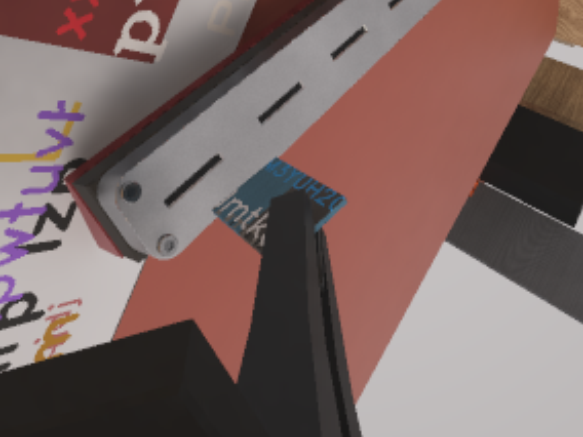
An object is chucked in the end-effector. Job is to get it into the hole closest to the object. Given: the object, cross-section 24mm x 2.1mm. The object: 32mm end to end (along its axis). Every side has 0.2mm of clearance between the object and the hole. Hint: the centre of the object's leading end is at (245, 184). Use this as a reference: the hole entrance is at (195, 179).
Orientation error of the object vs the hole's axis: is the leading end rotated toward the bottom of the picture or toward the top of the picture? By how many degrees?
17 deg up
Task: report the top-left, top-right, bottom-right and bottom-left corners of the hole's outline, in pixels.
(165, 200), (219, 153), (222, 159), (169, 206)
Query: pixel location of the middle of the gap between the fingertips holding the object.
(298, 214)
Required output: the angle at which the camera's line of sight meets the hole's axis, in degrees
27
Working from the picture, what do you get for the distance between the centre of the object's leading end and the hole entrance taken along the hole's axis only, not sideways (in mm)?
33
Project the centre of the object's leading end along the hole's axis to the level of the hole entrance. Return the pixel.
(195, 179)
